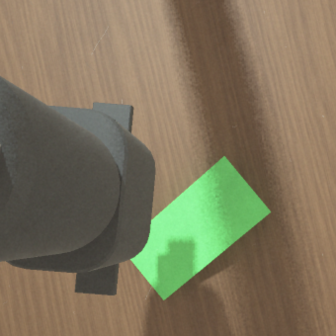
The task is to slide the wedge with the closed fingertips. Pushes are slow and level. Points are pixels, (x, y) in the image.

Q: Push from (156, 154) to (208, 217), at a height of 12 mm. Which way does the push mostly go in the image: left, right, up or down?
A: down

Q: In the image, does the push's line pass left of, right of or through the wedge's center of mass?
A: Through it

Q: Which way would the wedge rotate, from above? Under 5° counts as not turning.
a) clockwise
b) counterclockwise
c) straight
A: c
